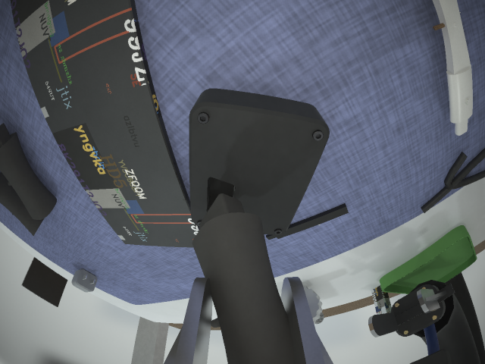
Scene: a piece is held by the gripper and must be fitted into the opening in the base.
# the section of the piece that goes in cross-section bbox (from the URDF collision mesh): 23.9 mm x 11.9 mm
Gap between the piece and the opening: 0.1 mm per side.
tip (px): (220, 211)
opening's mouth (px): (220, 198)
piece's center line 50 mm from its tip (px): (255, 329)
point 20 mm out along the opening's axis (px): (215, 234)
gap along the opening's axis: 8.3 mm
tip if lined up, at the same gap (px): (218, 212)
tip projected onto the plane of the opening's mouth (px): (222, 197)
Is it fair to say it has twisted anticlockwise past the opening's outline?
No
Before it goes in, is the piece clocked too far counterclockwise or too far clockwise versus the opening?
clockwise
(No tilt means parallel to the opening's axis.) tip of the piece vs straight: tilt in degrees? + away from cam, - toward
-4°
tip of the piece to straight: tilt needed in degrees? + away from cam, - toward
+4°
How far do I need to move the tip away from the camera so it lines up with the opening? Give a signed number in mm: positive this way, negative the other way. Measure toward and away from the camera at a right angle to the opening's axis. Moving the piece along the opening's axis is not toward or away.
0.4
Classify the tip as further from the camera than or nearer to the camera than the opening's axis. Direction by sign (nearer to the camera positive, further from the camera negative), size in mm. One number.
0.4
